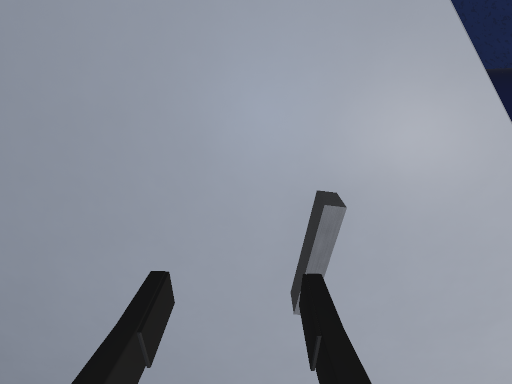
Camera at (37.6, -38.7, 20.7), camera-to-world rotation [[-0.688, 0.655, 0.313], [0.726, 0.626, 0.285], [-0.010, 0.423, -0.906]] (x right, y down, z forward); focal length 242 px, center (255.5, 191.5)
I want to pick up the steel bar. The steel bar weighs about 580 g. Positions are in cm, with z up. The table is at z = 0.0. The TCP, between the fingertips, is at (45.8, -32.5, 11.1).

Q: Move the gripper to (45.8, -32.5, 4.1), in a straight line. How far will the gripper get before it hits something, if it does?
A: All the way

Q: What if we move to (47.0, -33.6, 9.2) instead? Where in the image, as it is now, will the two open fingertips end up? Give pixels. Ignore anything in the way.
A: (156, 263) and (268, 265)

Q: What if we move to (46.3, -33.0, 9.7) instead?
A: (167, 268) and (284, 270)

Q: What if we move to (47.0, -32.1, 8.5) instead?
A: (178, 269) and (283, 271)

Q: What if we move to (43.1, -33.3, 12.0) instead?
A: (186, 263) and (335, 265)
